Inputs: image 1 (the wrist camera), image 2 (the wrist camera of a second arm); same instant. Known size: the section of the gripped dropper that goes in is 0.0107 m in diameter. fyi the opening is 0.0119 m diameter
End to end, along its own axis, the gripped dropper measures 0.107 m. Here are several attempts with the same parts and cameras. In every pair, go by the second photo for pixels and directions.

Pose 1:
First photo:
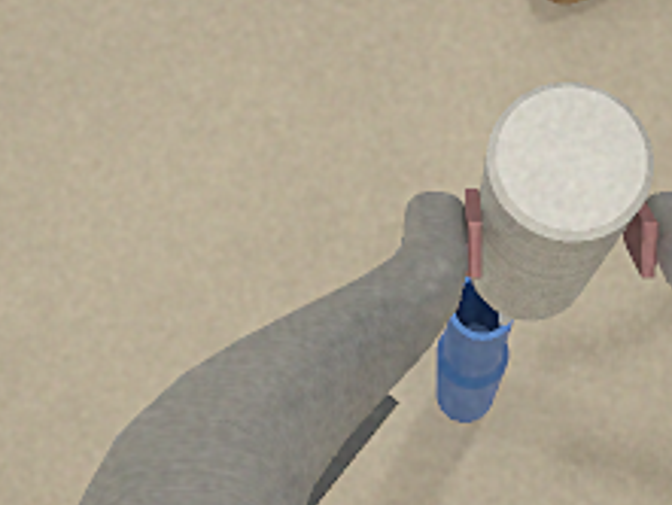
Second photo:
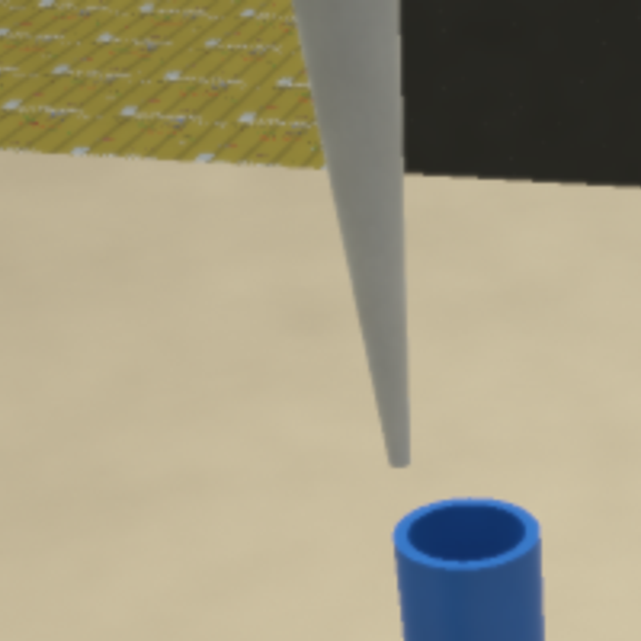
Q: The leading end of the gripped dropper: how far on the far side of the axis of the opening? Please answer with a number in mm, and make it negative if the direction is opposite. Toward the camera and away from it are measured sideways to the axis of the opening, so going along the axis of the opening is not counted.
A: -2.5
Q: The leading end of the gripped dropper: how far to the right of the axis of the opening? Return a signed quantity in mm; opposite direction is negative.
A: -5.9
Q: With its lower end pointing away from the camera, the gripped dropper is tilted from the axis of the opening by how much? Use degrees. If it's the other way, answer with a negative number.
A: 0
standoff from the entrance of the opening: 9.0 mm

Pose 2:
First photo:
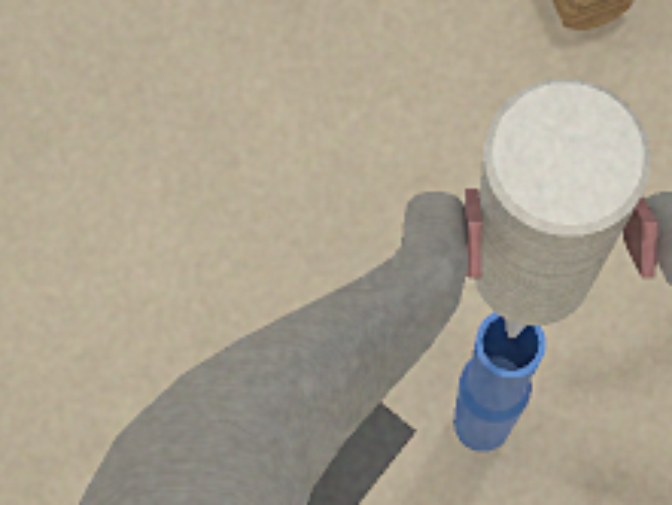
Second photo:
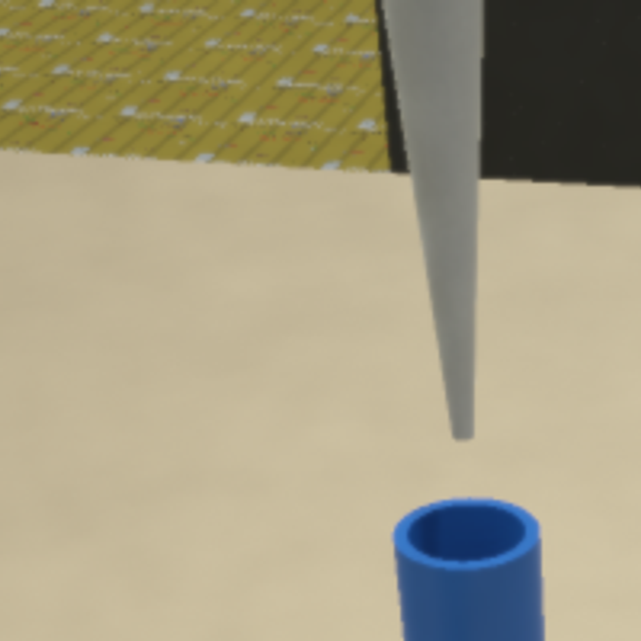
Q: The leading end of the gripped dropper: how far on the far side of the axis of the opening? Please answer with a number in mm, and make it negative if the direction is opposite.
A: 0.2
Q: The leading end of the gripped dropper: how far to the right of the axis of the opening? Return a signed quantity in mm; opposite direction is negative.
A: 0.3
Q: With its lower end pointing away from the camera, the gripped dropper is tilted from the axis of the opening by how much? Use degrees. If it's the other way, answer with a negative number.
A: 0
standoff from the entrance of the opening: 10.2 mm

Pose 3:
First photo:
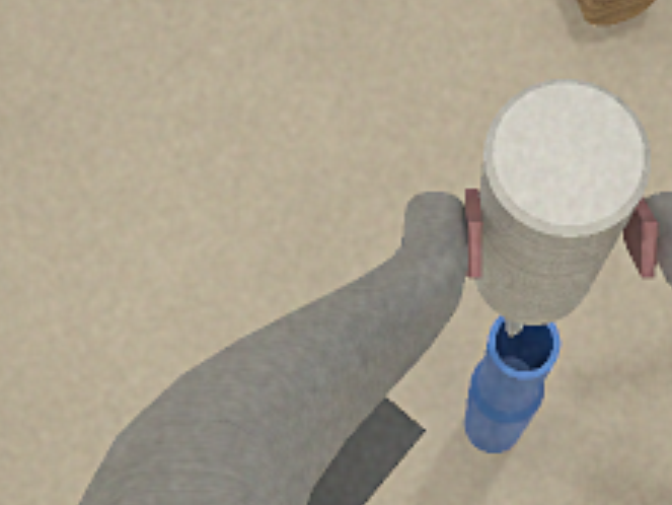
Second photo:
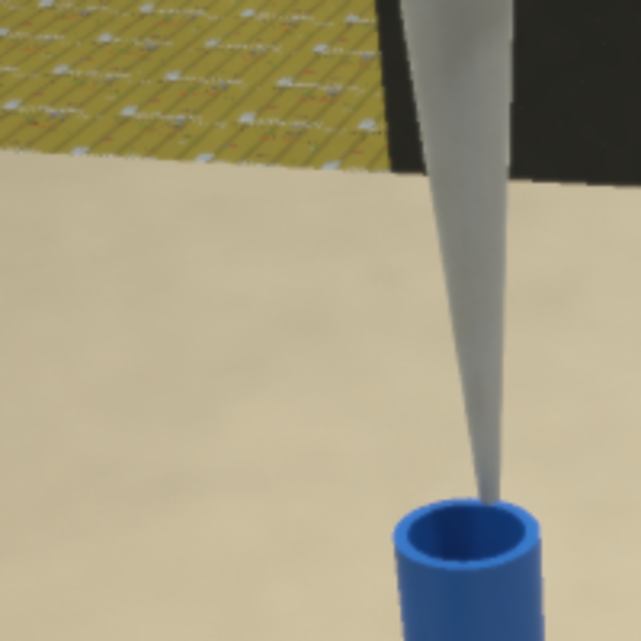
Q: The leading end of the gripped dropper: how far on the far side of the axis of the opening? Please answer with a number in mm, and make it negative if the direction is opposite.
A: 2.0
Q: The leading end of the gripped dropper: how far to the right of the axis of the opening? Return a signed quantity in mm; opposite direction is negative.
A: 2.5
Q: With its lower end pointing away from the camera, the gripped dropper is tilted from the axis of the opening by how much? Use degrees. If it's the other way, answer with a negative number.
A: 0
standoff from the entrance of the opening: 2.4 mm

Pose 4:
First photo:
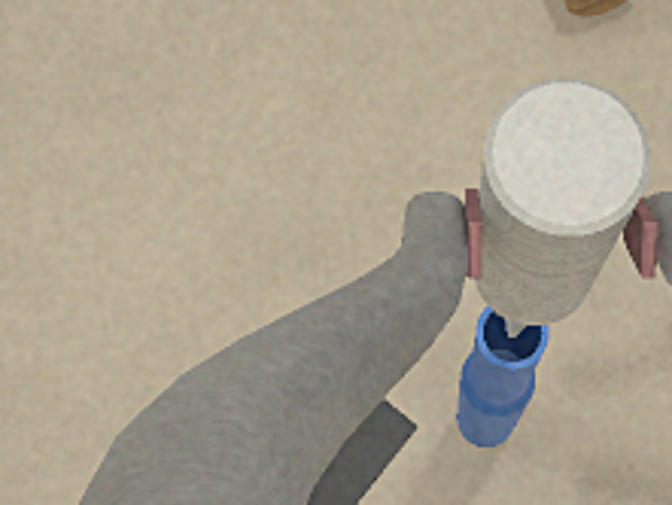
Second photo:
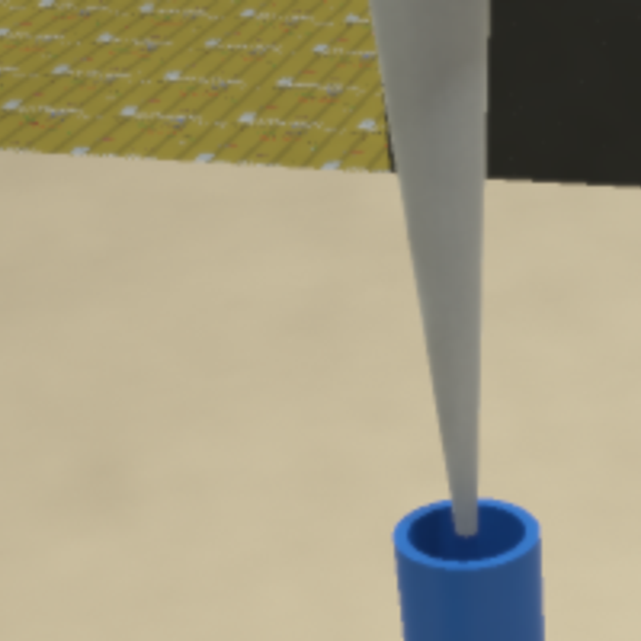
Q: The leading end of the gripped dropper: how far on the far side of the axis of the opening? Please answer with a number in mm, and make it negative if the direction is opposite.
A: 0.0
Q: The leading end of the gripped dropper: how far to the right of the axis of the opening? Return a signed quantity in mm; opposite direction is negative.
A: 0.0
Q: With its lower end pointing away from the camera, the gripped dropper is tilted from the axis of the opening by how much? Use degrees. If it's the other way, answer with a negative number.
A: 0
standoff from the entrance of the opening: 0.1 mm
